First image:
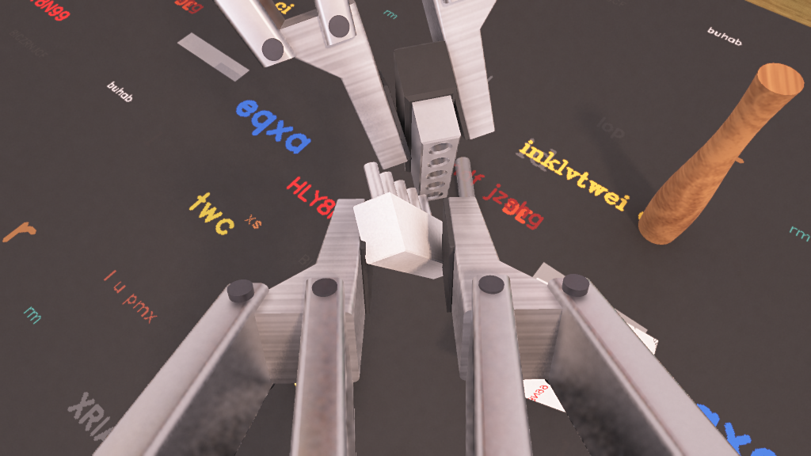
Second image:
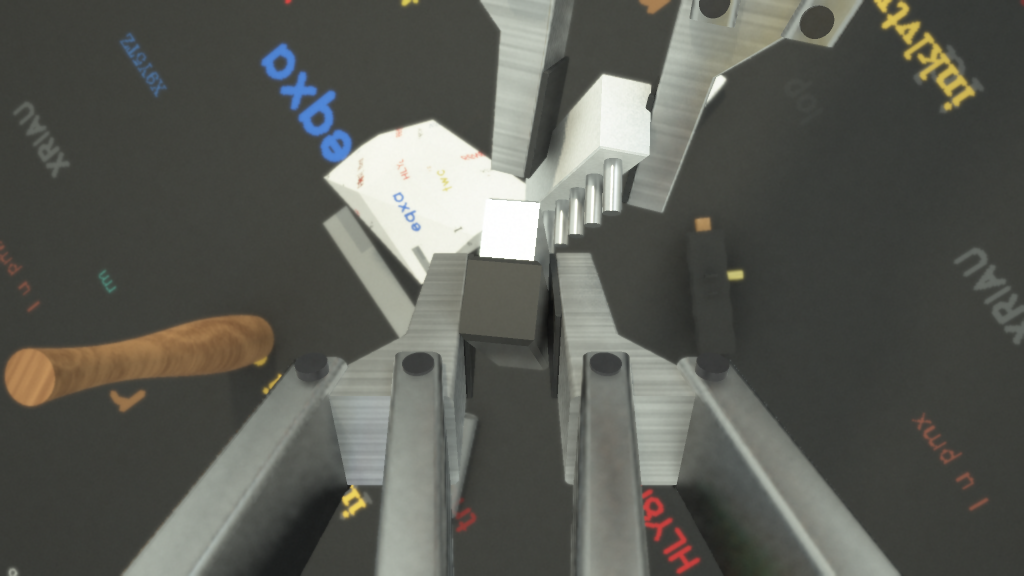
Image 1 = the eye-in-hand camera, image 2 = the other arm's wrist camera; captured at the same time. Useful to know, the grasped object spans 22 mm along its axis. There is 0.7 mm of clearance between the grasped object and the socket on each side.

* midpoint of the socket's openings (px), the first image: (436, 174)
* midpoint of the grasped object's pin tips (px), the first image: (398, 182)
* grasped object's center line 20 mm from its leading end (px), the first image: (418, 257)
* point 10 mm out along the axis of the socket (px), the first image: (445, 211)
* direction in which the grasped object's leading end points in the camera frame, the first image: [-0.25, -0.93, 0.27]
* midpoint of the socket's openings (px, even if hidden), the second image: (524, 234)
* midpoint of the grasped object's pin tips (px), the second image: (575, 236)
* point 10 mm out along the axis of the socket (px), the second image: (529, 186)
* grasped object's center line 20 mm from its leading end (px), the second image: (579, 138)
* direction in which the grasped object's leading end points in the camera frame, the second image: [-0.06, 0.98, -0.19]
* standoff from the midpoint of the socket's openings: 0.3 mm
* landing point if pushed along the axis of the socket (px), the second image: (575, 237)
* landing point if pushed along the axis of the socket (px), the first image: (398, 181)
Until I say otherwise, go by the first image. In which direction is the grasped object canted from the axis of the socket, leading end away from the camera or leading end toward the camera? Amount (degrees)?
away, 1 degree
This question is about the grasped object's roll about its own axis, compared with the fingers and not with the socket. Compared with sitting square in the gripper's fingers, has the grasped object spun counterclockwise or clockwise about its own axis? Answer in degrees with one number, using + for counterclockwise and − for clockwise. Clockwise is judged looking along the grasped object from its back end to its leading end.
23
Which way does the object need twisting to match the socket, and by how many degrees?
Clockwise, 23°
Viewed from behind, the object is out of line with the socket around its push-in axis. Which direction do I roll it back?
Clockwise
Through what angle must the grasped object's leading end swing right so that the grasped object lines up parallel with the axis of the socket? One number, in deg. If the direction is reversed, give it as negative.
3
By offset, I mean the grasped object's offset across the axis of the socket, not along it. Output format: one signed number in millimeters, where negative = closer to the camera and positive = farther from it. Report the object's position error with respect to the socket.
-1.6
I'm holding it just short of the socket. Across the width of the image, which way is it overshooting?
To the left.
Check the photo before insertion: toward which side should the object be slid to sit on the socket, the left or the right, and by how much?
The right, 9.9 mm
